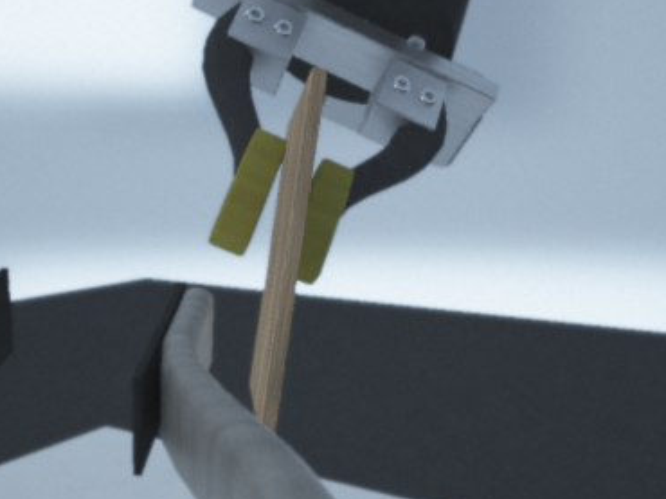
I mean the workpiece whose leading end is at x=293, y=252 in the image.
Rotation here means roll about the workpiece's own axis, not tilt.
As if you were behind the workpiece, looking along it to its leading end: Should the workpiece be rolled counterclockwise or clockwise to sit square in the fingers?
Counterclockwise

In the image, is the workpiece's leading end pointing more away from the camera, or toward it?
Toward

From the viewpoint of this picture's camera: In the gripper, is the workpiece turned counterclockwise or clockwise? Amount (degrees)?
14.4° counterclockwise
